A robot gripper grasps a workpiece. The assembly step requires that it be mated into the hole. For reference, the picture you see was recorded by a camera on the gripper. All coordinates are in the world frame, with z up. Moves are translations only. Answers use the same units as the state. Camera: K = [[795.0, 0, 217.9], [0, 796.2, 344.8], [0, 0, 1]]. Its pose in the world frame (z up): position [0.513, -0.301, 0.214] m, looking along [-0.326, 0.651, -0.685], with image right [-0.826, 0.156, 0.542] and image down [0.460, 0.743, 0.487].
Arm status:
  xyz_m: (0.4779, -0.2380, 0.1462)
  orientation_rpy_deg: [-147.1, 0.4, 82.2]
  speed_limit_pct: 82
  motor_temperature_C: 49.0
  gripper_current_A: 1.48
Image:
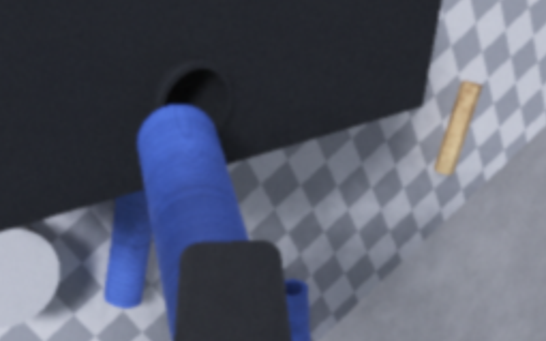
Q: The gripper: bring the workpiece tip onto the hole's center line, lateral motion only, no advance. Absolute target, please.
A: (0.4680, -0.2360, 0.1462)
